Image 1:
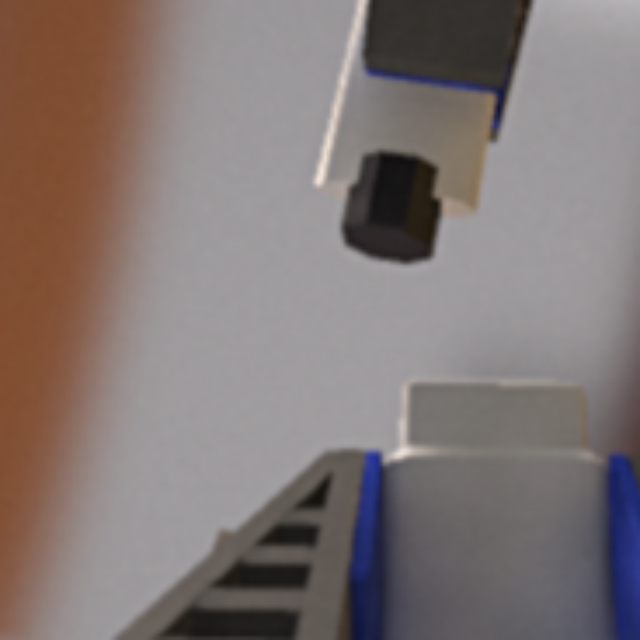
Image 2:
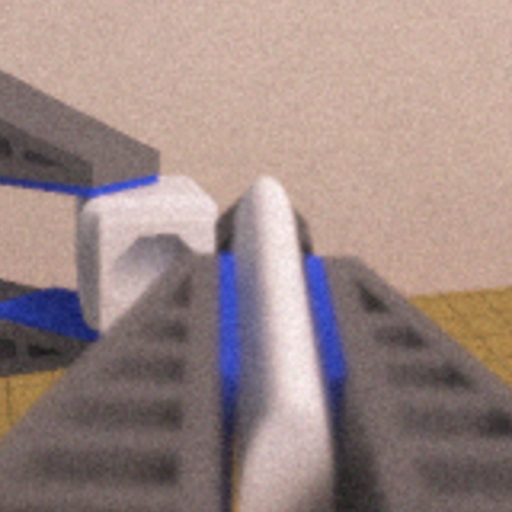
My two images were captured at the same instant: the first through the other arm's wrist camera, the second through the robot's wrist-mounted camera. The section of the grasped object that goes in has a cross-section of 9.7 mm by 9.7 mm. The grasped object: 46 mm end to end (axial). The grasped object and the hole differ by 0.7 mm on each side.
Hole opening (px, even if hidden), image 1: [489, 414]
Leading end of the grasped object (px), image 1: [386, 246]
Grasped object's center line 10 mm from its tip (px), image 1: [404, 158]
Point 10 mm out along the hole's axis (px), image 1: [488, 315]
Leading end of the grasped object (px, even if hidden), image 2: [260, 237]
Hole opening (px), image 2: [157, 277]
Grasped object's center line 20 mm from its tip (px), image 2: [268, 324]
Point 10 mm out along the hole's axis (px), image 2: [169, 299]
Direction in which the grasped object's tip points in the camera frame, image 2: [0.00, -0.36, 0.93]
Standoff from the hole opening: 22.2 mm
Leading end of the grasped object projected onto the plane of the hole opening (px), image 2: [220, 198]
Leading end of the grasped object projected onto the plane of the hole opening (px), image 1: [380, 445]

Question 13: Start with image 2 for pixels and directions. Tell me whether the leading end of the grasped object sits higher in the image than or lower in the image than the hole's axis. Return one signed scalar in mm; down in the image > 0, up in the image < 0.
-9.9

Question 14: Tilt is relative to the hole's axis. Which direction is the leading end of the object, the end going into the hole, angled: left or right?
right

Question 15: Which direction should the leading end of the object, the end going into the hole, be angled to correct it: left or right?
left

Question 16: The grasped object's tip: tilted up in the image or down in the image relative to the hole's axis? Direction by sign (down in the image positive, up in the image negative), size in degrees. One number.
-10

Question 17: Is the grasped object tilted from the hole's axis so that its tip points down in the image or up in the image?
Up

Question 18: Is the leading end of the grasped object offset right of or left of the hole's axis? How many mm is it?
8.0 mm right
